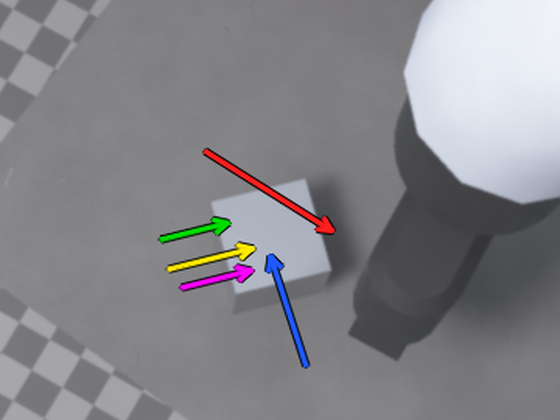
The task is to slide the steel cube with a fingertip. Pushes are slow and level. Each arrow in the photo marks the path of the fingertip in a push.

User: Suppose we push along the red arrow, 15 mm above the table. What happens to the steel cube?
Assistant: It slides, and turns clockwise by about 40° (seen from above).
